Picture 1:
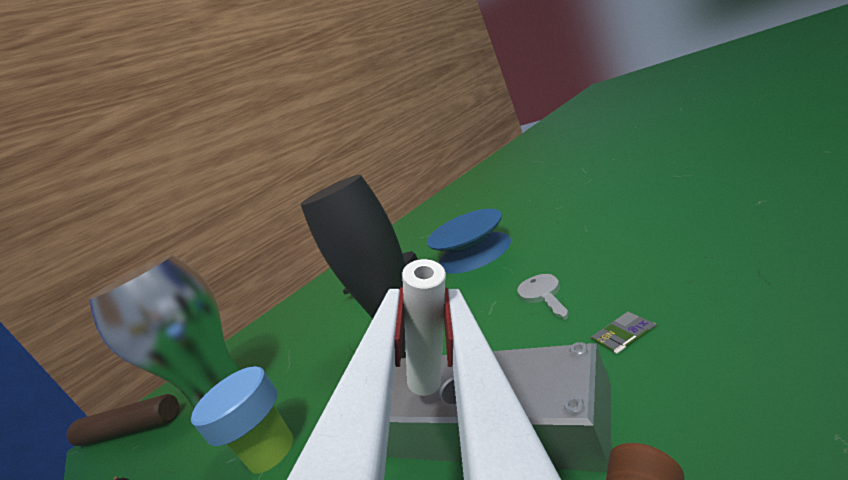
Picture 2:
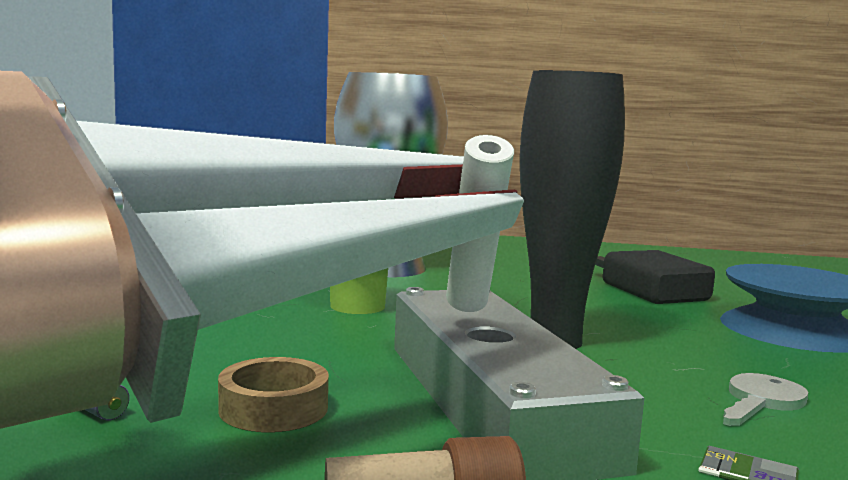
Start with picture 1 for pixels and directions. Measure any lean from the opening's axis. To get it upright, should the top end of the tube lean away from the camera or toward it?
away

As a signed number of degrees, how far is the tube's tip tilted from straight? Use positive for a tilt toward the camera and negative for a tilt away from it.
-23°

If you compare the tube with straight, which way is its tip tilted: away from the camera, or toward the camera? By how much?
Away from the camera, 23 degrees

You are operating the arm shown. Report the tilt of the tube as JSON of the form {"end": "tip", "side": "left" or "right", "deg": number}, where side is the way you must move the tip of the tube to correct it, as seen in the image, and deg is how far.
{"end": "tip", "side": "right", "deg": 17}

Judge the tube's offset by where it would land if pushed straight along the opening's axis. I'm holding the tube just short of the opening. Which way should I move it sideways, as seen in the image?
Right.
